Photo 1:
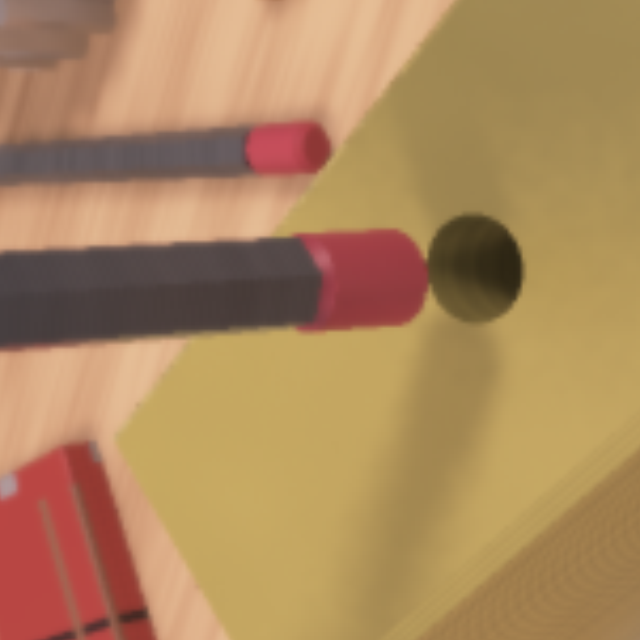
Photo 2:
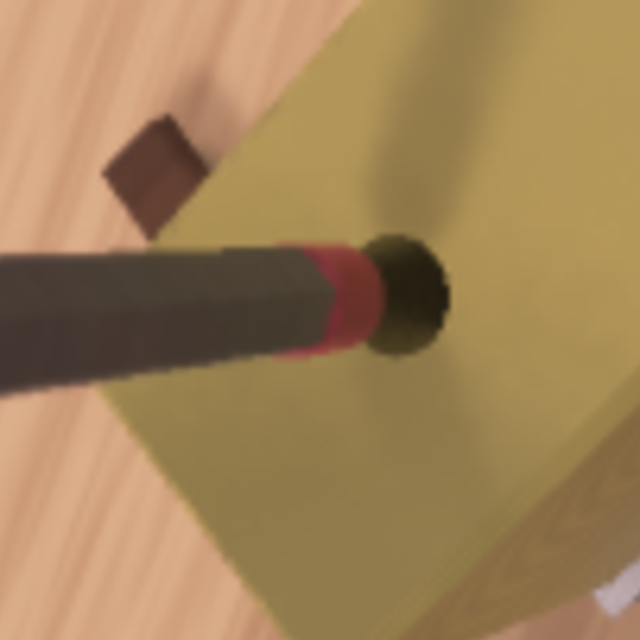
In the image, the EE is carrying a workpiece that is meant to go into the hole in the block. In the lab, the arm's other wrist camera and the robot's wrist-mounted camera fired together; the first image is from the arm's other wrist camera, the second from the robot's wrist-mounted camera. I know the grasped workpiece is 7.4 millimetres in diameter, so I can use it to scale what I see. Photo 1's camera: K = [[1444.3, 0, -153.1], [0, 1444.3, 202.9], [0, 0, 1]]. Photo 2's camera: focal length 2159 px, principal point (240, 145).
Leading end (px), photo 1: (403, 276)
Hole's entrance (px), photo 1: (473, 268)
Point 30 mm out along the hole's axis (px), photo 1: (192, 282)
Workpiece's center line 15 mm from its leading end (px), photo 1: (237, 287)
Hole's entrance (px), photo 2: (394, 295)
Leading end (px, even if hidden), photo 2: (336, 296)
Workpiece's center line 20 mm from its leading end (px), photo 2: (225, 307)
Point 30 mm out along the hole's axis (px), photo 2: (157, 321)
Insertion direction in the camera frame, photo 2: [0.53, 0.01, 0.85]
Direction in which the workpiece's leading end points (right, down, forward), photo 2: [0.37, 0.03, 0.93]
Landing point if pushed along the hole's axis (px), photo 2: (394, 290)
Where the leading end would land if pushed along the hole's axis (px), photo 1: (473, 273)
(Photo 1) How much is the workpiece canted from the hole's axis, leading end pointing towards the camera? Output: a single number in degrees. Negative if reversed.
10
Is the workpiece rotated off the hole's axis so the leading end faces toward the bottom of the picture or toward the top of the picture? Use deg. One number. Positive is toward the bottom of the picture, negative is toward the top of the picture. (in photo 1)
-1
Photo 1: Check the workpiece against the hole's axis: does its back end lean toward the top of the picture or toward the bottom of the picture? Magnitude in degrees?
1° down
